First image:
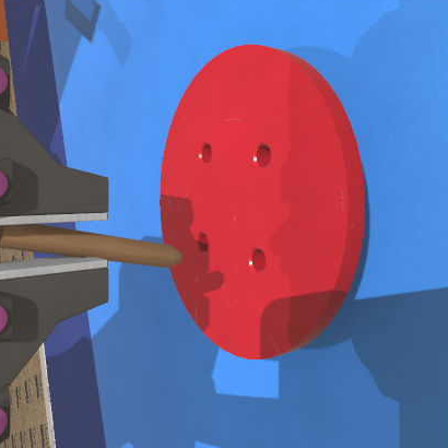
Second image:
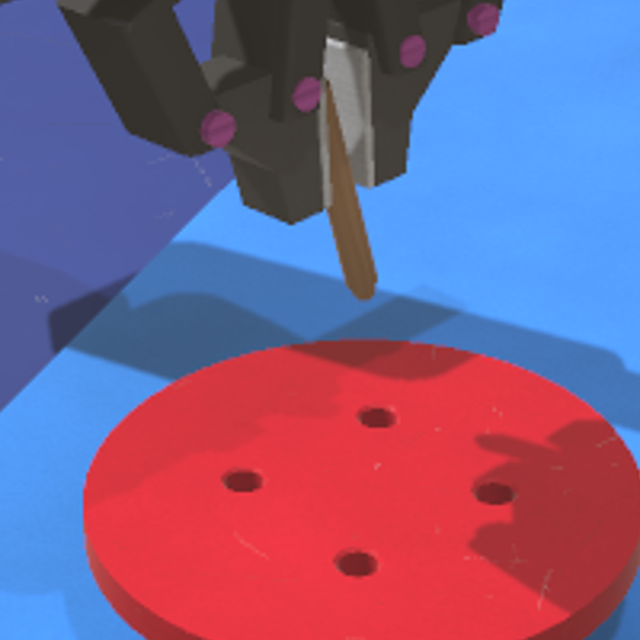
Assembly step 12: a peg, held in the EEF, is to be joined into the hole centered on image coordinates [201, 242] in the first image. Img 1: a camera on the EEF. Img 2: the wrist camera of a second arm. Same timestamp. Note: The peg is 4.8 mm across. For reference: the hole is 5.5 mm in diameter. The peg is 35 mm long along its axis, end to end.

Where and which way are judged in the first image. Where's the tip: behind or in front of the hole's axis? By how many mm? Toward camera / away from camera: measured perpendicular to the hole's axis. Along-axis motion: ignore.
In front, 24 mm
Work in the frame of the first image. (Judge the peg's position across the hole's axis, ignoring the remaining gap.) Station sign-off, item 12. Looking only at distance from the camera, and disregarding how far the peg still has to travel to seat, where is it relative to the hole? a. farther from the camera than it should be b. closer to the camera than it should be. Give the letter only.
b
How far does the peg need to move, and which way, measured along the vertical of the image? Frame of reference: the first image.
3 mm toward the top
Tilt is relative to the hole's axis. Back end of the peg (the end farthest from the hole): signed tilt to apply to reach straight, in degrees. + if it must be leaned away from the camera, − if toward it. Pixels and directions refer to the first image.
6°
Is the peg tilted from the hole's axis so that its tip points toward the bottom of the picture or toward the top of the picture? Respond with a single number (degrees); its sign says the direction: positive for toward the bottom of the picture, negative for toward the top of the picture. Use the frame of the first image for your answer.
12
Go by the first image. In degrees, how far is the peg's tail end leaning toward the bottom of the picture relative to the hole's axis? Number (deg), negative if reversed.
-12
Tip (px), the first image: (178, 257)
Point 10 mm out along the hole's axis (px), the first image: (169, 245)
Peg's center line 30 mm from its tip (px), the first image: (31, 237)
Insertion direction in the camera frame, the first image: [0.79, 0.00, 0.62]
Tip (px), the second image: (365, 295)
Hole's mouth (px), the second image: (494, 491)
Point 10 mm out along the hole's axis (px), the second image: (495, 429)
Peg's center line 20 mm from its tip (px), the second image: (336, 178)
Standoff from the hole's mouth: 21 mm
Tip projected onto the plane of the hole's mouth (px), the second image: (366, 422)
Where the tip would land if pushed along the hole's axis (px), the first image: (256, 249)
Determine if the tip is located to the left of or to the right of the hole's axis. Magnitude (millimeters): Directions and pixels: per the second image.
Left, 18 mm
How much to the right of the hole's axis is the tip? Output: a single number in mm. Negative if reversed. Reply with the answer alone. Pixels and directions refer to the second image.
-18
